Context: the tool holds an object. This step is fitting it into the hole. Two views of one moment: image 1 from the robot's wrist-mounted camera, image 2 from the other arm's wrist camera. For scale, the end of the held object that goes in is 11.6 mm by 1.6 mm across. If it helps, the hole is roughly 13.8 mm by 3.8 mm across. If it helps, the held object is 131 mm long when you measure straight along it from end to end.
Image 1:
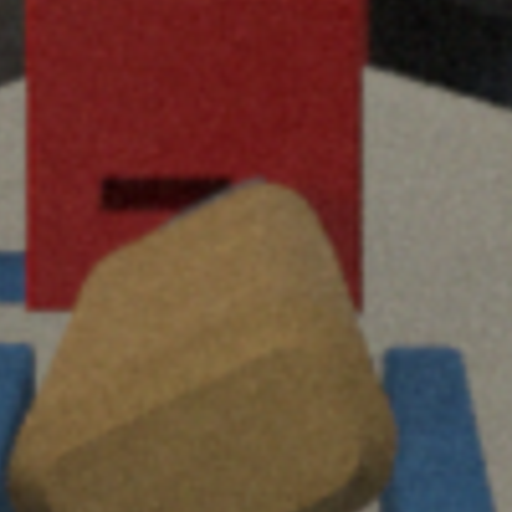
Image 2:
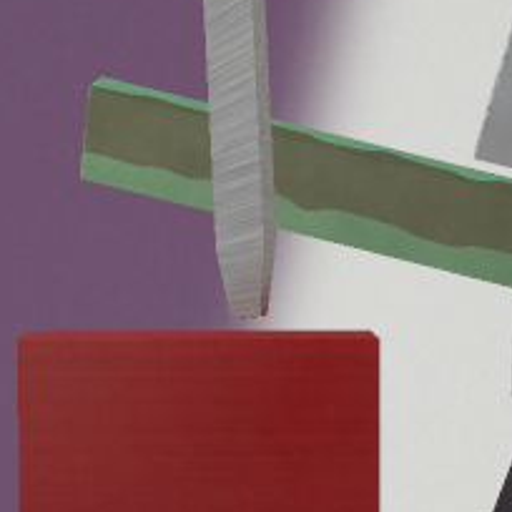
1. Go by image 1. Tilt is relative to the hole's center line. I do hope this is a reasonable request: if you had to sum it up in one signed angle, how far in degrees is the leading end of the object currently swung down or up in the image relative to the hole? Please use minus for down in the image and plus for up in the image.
-3°
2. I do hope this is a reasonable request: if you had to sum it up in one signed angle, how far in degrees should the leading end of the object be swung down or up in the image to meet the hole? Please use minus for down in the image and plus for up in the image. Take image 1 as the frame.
+3°
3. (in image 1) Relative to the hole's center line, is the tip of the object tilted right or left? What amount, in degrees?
Left, 1 degree
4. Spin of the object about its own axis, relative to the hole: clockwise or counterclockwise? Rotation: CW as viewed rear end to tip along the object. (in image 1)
Counterclockwise
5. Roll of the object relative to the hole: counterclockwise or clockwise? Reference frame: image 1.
Counterclockwise
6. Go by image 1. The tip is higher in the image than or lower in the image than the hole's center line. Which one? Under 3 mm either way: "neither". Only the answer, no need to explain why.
neither
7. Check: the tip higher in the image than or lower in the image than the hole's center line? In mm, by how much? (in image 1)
0 mm
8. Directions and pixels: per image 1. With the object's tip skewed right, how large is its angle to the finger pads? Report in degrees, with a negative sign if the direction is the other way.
-1
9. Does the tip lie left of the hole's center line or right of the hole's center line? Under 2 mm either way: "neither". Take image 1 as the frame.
Right
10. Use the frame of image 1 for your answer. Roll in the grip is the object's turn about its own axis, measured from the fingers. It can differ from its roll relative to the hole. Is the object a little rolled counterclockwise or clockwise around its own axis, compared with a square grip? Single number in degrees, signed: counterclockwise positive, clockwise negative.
+27
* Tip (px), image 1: (214, 200)
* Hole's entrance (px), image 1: (166, 195)
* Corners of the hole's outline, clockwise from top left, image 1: (99, 176), (234, 176), (233, 213), (99, 213)
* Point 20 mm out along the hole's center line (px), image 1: (156, 225)
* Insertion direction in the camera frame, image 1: [0.01, -0.04, 1.00]
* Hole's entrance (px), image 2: (245, 330)
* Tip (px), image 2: (248, 317)
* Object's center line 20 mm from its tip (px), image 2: (239, 134)
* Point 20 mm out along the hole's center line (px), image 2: (245, 138)
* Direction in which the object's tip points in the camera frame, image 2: [0.05, 1.00, 0.00]
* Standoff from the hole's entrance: 1 mm
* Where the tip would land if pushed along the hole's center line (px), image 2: (249, 330)
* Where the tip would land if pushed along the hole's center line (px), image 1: (215, 198)
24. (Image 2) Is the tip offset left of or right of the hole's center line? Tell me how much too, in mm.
0 mm
